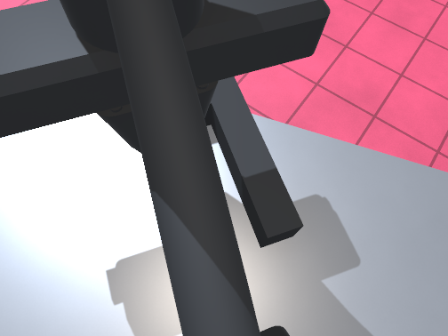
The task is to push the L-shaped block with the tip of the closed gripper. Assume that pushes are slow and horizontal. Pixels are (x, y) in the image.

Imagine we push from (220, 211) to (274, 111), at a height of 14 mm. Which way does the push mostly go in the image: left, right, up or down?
up

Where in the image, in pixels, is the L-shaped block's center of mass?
(223, 141)

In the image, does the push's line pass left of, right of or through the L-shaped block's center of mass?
Right of it

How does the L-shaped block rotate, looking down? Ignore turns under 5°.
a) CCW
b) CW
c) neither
a
